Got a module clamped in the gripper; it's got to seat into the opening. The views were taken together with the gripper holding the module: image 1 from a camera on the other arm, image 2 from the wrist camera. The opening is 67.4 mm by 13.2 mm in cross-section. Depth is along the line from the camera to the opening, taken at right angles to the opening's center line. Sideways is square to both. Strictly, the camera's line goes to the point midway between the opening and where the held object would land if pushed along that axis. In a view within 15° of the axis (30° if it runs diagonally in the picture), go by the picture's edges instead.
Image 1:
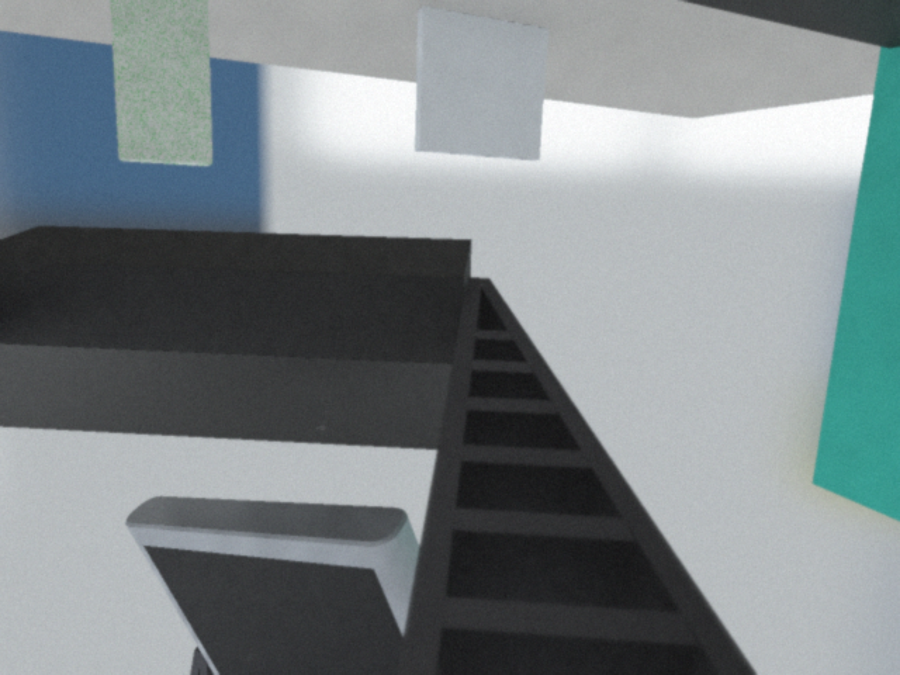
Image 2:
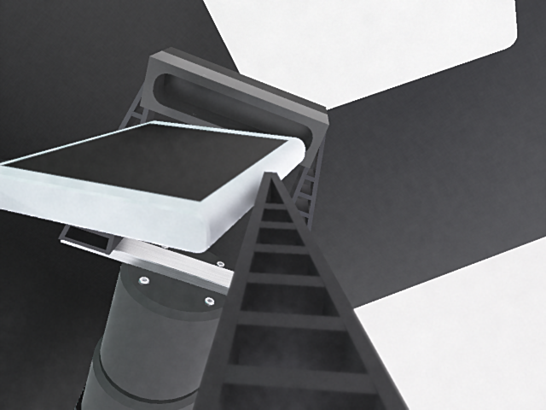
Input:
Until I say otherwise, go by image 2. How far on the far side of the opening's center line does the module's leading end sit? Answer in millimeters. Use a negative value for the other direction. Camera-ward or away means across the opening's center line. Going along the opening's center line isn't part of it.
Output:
4.0
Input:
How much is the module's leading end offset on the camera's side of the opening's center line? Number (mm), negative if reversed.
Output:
-4.0
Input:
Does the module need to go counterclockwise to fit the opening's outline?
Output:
No
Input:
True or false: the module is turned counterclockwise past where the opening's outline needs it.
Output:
True
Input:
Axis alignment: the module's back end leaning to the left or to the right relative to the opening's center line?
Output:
Left
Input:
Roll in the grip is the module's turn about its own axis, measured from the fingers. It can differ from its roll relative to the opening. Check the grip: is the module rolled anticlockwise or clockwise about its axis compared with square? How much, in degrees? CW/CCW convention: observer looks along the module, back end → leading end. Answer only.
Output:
0.9° clockwise
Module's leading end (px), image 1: x=250, y=515
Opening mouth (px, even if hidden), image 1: x=246, y=406
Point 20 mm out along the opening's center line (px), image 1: x=258, y=502
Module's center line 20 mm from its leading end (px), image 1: x=292, y=598
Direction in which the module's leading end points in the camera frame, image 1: [-0.28, -0.89, -0.37]
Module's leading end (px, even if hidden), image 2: x=222, y=140
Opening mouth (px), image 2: x=234, y=115
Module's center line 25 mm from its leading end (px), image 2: x=186, y=157
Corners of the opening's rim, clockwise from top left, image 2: x=157, y=69, x=316, y=129, x=304, y=157, x=150, y=100
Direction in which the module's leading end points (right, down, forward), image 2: [0.33, -0.35, 0.88]
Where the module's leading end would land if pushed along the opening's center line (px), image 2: x=231, y=124
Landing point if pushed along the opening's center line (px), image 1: x=237, y=418
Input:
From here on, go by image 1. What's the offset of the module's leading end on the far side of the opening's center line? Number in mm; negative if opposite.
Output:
-3.7
